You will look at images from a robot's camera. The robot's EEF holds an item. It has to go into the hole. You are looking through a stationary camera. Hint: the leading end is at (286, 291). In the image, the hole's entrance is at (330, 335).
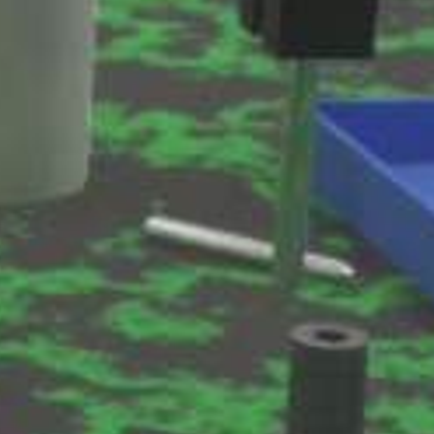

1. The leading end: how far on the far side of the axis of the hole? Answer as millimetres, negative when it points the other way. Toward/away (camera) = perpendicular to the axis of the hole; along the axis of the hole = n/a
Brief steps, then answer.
Leading end at (286, 291), hole at (330, 335)
Gap along the axis ≈ 5.2 mm
Pushed straight in, it lands at (284, 320)
Its miss has a component of 11.7 px to the far side
Scale that way ≈ 1.83 px/mm
Offset = 11.7 / 1.83 = 6.4 mm
Final answer: 6.4
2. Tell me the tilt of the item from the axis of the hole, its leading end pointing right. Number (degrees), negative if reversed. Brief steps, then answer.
Leading end at (286, 291)
30 mm back along its center line: (300, 125)
If it were straight, that would be at (295, 119)
The difference has a component of 4.5 px right
At about 6.0 px/mm, that's 4.5 / 6.0 = 0.8 mm
Its back end leans asin(0.8 / 30) = 2° that way, so its leading end points left
Final answer: -2
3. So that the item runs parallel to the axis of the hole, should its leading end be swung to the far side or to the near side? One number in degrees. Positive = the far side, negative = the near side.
-6
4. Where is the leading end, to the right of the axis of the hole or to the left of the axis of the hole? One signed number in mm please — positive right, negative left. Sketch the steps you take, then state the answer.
Leading end at (286, 291), hole at (330, 335)
Gap along the axis ≈ 5.2 mm
Pushed straight in, it lands at (284, 320)
Its miss has a component of 46.3 px left
Scale that way ≈ 5.96 px/mm
Offset = 46.3 / 5.96 = 7.8 mm
Final answer: -7.8
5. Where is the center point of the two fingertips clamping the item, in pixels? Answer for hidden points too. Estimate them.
(304, 41)
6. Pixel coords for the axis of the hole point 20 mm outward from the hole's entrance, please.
(336, 220)
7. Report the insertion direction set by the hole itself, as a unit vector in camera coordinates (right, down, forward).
[-0.04, 0.99, 0.16]
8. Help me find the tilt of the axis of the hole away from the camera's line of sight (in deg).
72°
